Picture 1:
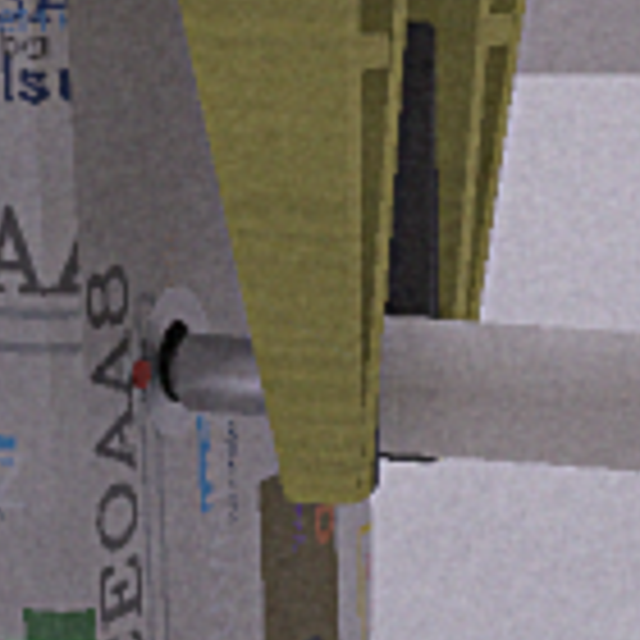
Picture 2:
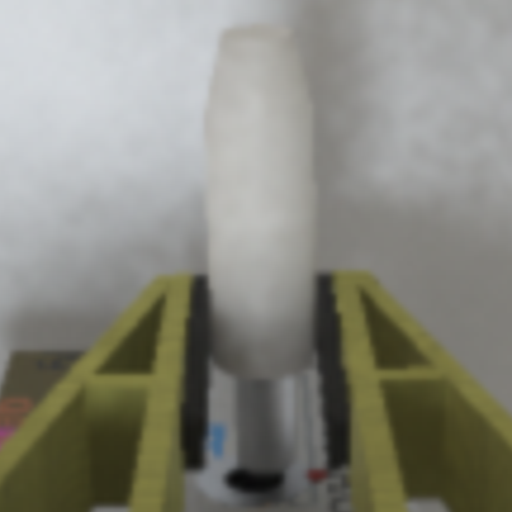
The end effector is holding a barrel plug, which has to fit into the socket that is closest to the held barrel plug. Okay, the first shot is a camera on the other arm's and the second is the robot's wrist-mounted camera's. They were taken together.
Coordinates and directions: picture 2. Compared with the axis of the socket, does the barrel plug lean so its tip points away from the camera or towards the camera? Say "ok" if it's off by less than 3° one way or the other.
ok

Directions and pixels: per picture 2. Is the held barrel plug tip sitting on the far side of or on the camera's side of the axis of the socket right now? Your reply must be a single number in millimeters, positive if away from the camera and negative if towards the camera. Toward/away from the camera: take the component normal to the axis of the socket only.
0

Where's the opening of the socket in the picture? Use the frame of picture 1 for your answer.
[176, 361]

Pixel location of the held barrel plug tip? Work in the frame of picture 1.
[182, 371]

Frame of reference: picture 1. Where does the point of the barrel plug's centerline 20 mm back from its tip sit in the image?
[448, 389]

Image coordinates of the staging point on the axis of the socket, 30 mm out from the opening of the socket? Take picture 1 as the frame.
[577, 387]

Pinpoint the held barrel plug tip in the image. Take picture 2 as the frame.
[266, 466]

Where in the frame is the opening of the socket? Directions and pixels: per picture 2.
[254, 479]

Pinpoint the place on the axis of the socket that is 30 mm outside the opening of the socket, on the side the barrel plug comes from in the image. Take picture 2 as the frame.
[246, 170]

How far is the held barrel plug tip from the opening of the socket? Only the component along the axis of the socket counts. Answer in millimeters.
1 mm

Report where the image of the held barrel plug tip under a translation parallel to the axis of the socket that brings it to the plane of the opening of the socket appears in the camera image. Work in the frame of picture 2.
[267, 476]

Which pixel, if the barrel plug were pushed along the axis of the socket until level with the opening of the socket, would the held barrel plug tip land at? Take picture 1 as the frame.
[168, 370]

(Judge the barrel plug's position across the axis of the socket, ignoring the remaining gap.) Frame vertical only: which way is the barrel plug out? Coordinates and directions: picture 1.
Toward the bottom

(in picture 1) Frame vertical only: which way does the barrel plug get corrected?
Toward the top

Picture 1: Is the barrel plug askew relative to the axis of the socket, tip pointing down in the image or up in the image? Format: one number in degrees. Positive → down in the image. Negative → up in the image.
0
